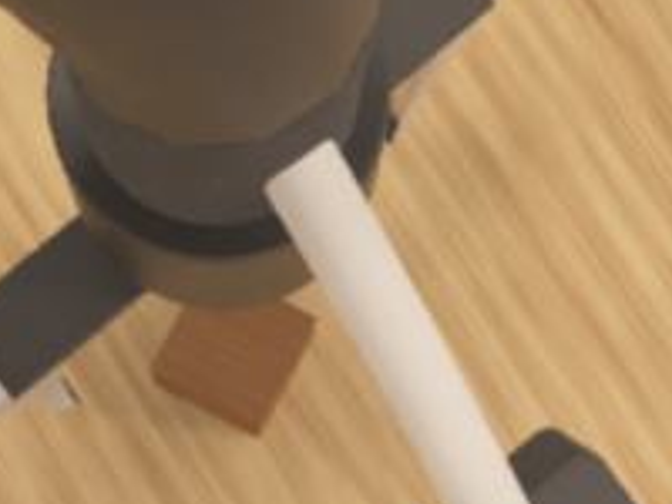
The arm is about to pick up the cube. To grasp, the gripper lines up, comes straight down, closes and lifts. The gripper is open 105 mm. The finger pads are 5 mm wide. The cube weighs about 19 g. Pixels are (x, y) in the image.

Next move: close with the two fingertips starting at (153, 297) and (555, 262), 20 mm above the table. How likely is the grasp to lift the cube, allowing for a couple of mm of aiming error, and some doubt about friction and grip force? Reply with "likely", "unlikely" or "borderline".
unlikely
